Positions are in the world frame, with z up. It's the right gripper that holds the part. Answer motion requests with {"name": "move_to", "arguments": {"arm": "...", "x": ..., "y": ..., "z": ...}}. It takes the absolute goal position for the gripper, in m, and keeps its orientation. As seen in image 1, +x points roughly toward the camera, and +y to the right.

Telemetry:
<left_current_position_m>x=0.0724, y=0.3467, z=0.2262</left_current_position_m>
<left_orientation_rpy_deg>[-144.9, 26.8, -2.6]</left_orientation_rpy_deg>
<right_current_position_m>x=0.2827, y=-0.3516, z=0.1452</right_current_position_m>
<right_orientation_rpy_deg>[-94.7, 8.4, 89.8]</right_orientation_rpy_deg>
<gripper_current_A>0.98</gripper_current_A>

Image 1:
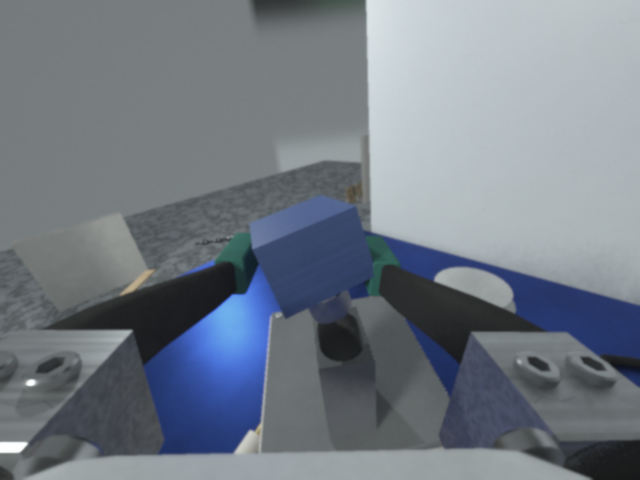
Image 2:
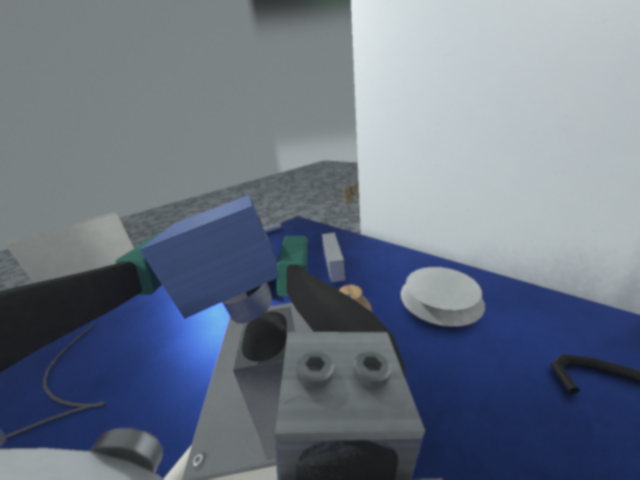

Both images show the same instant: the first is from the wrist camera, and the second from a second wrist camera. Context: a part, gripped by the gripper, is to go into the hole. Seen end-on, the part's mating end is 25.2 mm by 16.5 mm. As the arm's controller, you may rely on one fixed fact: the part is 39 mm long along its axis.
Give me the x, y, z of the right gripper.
x=0.2827, y=-0.3516, z=0.1452
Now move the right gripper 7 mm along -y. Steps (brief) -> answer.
Now at x=0.2827, y=-0.3516, z=0.1452
Move by x=0.0000, y=-0.0070, z=0.0000
x: 0.2827 + 0.0000 = 0.2827
y: -0.3516 - 0.0070 = -0.3586
z: 0.1452 + 0.0000 = 0.1452
Answer: {"name": "move_to", "arguments": {"arm": "right", "x": 0.2827, "y": -0.3586, "z": 0.1452}}
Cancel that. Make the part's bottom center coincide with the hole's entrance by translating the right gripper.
{"name": "move_to", "arguments": {"arm": "right", "x": 0.2863, "y": -0.3485, "z": 0.1321}}
